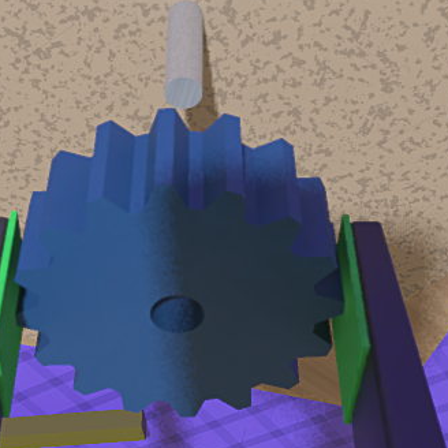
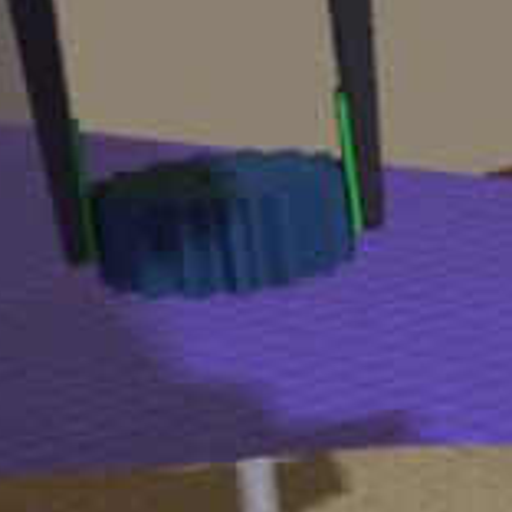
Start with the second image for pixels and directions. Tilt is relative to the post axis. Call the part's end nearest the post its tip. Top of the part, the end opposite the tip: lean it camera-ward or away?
Away
